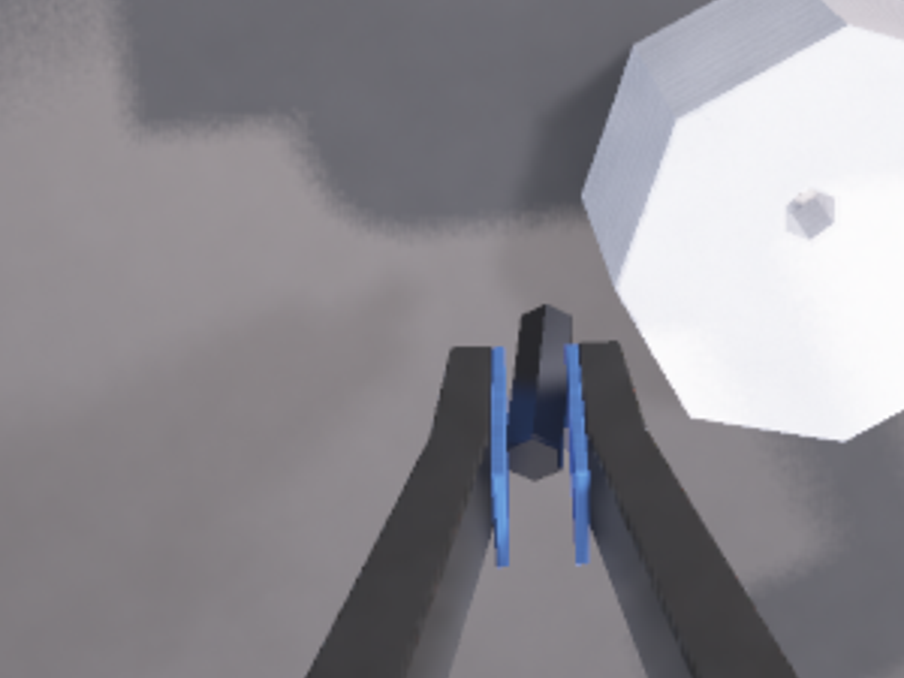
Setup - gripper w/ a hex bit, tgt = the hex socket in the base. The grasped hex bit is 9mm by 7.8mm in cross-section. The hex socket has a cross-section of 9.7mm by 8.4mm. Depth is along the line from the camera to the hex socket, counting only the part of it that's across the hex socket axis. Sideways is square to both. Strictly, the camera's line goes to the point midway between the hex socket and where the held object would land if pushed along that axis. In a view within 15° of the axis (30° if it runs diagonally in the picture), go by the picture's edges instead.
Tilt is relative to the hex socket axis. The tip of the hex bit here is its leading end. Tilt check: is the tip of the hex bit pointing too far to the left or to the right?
right
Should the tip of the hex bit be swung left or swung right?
It should be swung left.
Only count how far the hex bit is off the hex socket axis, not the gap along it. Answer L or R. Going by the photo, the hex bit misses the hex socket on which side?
L
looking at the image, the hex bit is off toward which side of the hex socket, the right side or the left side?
the left side
